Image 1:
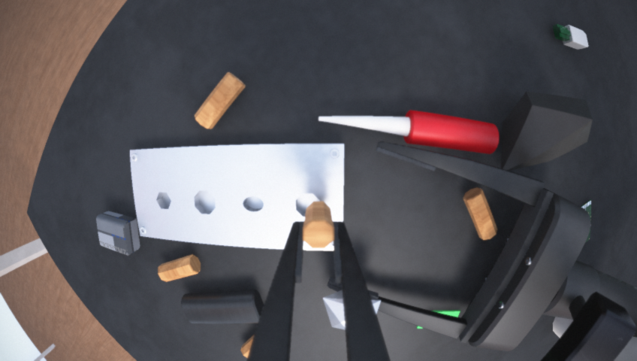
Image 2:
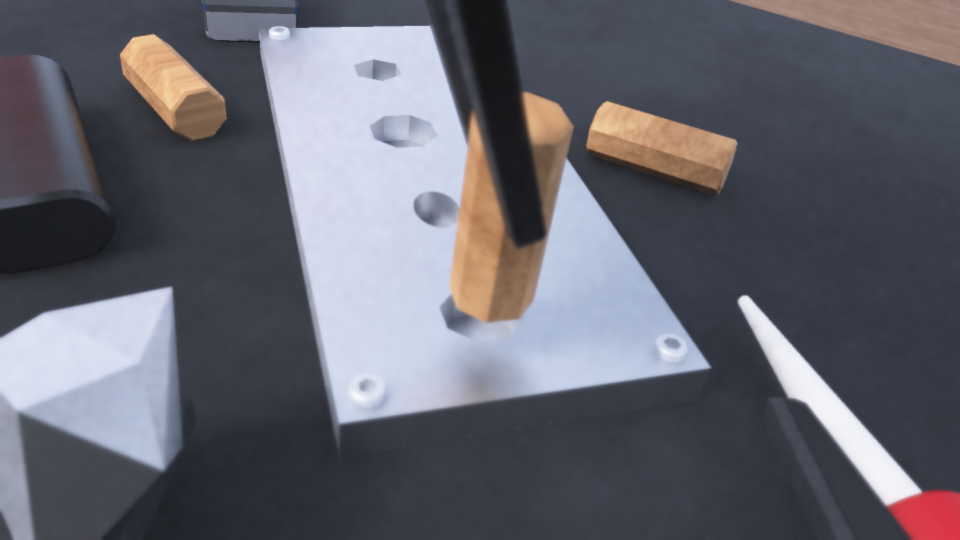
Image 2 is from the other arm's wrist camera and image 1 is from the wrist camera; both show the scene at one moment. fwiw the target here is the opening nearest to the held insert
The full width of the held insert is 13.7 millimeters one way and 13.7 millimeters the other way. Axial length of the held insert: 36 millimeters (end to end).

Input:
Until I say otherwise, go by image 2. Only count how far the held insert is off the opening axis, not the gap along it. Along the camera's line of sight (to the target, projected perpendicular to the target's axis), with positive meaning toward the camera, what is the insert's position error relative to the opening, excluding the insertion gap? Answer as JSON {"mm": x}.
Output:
{"mm": 7.1}

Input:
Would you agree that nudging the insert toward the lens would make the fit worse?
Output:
Yes

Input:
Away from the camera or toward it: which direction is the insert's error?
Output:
Toward the camera.

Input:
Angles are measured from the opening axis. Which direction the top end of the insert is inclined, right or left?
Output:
It is inclined to the right.

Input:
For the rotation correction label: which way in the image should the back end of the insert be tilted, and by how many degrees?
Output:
Left, 2°

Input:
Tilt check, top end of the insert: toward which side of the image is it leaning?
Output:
Right

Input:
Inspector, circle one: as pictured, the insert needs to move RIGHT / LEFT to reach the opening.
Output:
Left

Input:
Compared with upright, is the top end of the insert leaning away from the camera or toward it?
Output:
toward

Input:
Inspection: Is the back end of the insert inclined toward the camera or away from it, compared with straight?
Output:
The back end is inclined 2° toward the camera.

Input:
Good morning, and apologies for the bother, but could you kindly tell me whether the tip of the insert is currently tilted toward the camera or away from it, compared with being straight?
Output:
Away
